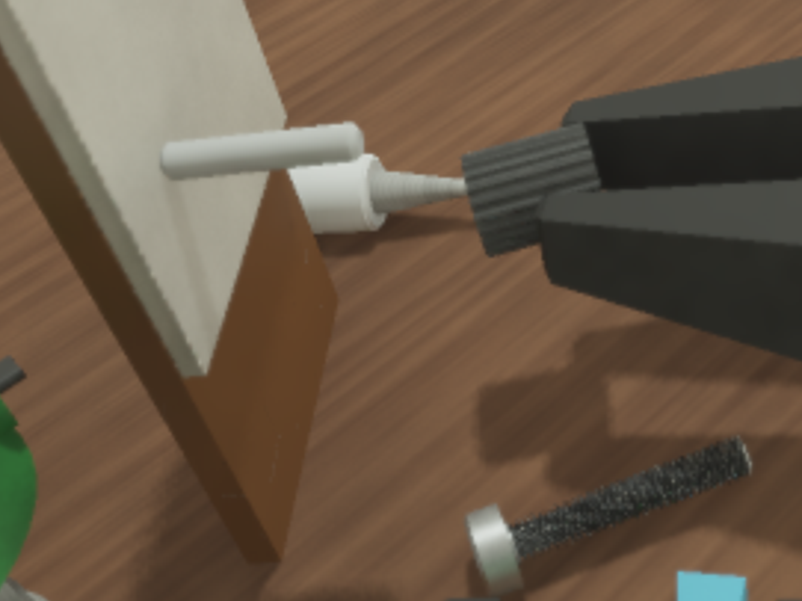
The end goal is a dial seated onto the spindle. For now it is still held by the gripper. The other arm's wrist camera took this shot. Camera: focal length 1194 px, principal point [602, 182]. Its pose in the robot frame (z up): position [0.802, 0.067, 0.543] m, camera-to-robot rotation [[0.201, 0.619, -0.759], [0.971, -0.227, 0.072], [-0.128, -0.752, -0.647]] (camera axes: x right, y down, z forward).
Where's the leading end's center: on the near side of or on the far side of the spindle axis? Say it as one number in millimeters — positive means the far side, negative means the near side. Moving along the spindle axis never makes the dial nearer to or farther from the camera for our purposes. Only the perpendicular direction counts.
43.0
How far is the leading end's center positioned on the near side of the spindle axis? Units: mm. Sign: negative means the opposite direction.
-43.0
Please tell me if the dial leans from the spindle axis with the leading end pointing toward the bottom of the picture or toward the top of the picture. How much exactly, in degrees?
Down, 9°
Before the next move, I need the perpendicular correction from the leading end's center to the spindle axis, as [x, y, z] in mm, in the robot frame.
[24.7, -4.9, 37.2]
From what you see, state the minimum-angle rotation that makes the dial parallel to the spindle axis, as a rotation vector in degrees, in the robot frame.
[-3, 1, -10]
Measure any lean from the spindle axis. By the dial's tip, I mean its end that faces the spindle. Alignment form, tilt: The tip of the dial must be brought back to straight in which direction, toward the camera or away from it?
The tip must be brought back 6° away from the camera.
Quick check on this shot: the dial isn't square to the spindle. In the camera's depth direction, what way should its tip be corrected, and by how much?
Away from the camera, 6°
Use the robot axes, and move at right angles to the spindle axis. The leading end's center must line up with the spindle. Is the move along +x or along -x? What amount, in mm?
+x, 24.7 mm
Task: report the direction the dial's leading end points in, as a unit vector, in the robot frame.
[-0.02, -1.00, -0.06]
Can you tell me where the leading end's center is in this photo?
[475, 206]
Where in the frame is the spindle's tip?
[360, 141]
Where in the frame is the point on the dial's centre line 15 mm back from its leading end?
[552, 185]
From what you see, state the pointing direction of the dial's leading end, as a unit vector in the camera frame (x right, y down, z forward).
[-0.97, 0.26, -0.02]
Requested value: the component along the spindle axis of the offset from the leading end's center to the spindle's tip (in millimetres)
8.5 mm
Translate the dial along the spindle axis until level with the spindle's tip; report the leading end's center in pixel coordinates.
[431, 211]
